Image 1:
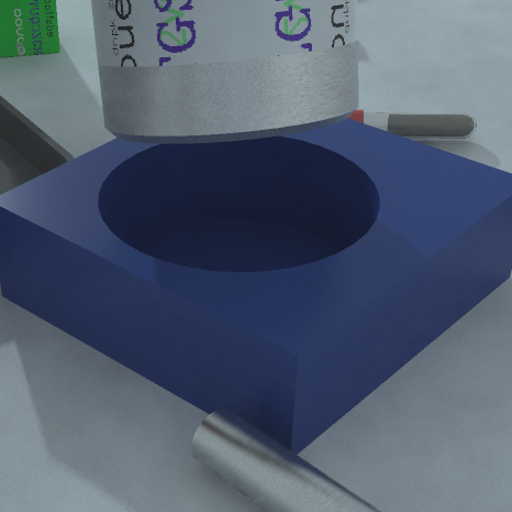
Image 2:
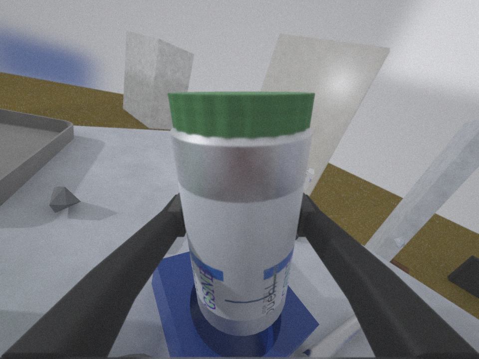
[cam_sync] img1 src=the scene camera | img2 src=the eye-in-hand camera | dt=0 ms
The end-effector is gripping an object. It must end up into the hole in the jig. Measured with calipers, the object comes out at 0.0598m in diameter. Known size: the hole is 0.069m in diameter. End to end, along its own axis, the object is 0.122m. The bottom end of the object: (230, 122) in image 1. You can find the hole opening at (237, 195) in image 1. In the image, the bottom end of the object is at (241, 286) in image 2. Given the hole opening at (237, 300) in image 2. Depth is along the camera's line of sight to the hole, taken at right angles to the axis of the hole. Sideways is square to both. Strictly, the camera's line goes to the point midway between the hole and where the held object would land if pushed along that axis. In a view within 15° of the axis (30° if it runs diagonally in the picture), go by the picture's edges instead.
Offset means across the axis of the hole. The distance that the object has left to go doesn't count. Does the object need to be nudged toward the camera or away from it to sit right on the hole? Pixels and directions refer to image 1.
Toward it
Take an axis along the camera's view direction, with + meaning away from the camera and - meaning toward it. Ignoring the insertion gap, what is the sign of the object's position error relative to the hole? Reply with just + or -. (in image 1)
+
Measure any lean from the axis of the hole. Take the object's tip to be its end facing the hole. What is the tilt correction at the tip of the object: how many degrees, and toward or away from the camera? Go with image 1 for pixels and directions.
17.1° away from the camera
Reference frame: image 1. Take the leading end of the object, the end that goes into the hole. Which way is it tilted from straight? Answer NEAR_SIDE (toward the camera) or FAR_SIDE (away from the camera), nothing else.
NEAR_SIDE
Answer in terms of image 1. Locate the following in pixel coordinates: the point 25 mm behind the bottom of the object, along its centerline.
(223, 10)
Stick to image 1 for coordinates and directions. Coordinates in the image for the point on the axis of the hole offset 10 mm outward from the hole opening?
(238, 158)
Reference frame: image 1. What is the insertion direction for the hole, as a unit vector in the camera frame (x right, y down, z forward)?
[0.03, 0.77, 0.64]
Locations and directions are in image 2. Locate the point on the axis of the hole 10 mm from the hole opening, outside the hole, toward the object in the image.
(241, 292)
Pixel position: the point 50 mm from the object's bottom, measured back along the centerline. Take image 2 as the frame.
(241, 229)
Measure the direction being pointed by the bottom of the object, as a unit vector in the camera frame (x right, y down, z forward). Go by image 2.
[0.00, 0.90, 0.44]
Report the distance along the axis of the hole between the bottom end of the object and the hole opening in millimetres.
18 mm
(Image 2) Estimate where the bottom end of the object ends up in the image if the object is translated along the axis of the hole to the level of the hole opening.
(233, 301)
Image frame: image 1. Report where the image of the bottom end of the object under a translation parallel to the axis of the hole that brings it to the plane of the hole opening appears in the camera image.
(229, 191)
